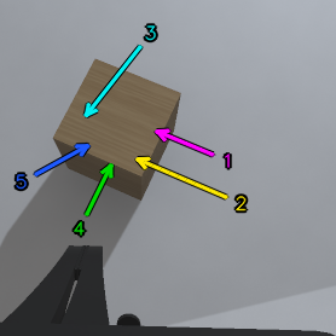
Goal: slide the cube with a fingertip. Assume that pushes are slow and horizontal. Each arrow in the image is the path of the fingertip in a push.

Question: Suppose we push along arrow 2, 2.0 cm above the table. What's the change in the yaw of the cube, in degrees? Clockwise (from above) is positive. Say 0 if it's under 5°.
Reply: 12
